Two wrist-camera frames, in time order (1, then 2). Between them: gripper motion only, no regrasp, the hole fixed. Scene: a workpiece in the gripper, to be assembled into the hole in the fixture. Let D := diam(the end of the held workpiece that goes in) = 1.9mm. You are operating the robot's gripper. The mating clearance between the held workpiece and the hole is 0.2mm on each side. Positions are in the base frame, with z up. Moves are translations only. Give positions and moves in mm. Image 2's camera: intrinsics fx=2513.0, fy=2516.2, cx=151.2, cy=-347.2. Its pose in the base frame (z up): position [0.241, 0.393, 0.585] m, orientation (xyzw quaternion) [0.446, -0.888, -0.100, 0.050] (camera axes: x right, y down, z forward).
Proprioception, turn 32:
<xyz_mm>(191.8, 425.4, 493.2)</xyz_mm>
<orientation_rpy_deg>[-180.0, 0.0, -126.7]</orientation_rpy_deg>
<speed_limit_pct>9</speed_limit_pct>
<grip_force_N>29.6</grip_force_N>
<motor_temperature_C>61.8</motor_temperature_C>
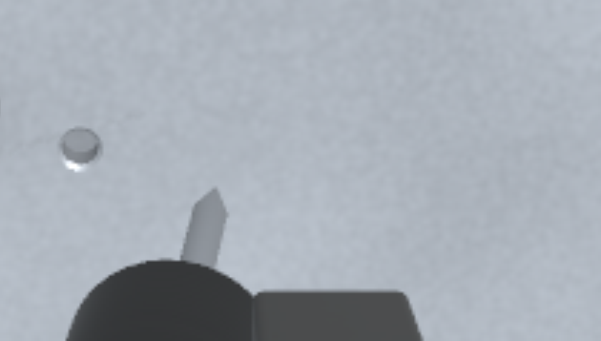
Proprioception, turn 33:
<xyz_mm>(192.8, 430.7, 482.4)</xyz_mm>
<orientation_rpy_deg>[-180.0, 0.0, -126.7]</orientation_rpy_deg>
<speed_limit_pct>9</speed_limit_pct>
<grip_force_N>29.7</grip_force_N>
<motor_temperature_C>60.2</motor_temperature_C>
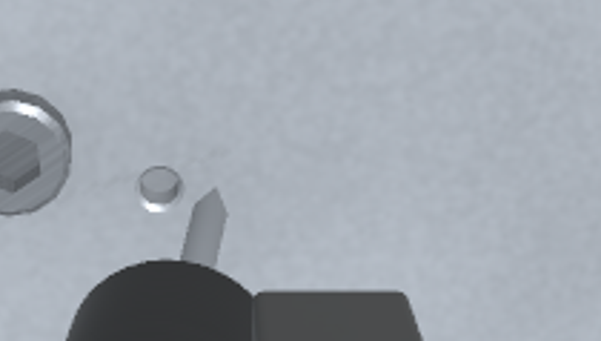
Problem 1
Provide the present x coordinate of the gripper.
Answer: 192.8 mm
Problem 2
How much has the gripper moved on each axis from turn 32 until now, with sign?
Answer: (1.0, 5.3, -10.8)
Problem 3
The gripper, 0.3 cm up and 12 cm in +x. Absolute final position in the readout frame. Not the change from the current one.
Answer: (312.8, 430.7, 485.4)
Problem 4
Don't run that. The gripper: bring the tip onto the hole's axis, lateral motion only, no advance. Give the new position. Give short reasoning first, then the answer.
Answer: Now at (192.8, 430.7, 482.4)
Move by (1.9, 2.6, 0.0)
x: 192.8 + 1.9 = 194.7
y: 430.7 + 2.6 = 433.3
z: 482.4 + 0.0 = 482.4
Answer: (194.7, 433.3, 482.4)
